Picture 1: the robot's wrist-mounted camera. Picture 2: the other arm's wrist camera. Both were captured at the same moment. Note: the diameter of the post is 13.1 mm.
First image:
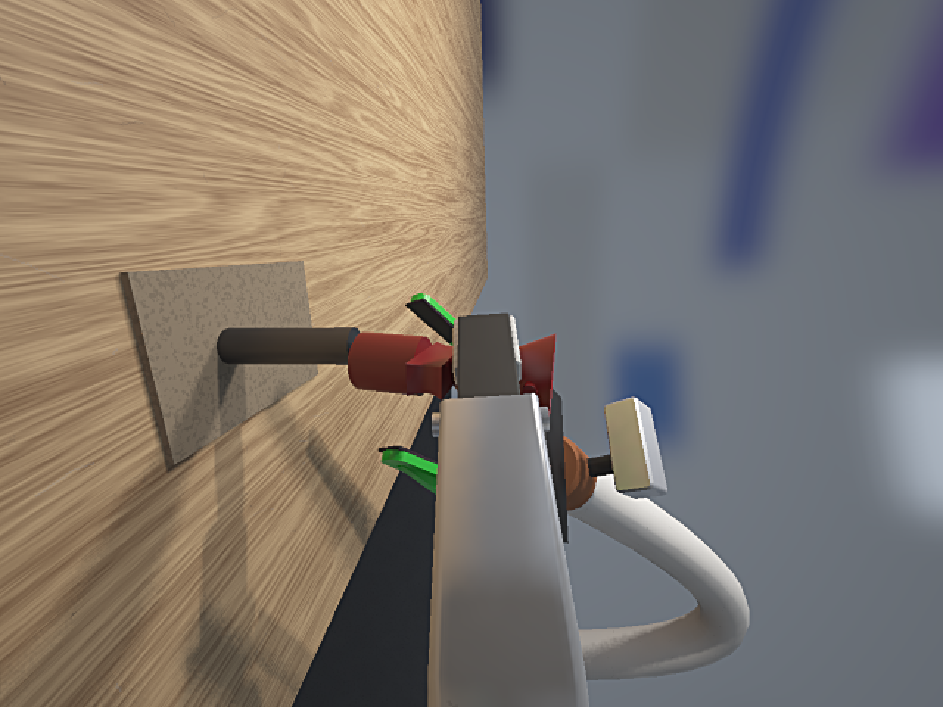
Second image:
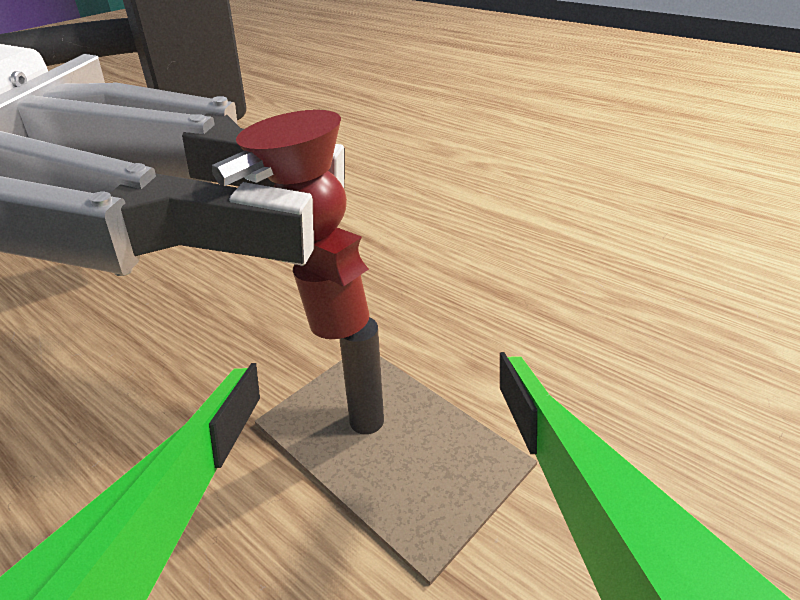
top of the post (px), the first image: (355, 346)
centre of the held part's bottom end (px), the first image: (362, 360)
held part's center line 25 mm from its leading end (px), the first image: (432, 367)
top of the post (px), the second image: (358, 328)
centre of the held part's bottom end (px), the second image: (339, 320)
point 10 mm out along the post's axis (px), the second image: (355, 304)
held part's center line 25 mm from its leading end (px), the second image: (322, 254)
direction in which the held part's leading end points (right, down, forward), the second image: [0.15, 0.80, 0.58]
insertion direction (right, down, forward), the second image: [0.02, 0.78, 0.62]
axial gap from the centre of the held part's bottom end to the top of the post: 4 mm
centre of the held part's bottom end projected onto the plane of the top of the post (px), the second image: (340, 328)
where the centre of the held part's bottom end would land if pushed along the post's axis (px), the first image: (351, 360)

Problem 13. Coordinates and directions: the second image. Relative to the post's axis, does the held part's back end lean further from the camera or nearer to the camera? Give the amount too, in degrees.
4° further

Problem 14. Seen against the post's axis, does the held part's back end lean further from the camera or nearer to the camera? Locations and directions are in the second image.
further

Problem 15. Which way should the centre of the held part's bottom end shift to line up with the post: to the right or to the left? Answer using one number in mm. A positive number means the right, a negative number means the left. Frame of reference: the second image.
6

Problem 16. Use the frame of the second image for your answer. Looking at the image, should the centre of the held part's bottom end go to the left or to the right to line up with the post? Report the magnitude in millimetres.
6 mm right

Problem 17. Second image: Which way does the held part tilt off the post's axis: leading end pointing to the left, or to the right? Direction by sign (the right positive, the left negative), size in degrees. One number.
7

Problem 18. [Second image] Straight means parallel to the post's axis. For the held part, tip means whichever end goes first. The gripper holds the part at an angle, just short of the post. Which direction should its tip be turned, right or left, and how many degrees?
Left, 7 degrees

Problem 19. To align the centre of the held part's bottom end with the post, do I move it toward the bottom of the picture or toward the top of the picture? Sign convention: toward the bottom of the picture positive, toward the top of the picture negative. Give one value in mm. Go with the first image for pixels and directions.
-5
